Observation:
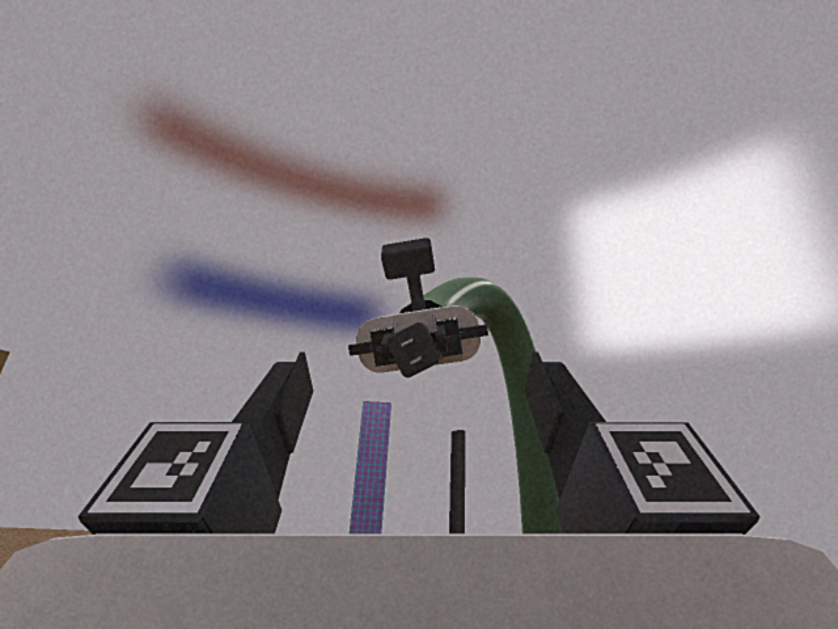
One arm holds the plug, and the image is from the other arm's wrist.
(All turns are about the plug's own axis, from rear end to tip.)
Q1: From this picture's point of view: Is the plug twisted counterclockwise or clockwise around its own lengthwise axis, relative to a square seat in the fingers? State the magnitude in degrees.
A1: 18° counterclockwise
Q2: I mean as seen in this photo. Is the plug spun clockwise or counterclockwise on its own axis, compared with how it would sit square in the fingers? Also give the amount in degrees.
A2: 18° counterclockwise
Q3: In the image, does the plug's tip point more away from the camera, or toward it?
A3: Toward
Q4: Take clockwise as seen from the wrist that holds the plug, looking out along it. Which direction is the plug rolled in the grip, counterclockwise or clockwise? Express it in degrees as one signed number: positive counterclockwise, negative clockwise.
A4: -18
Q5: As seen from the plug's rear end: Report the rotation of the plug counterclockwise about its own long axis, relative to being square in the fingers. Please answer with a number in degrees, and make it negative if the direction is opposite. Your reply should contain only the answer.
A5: -18
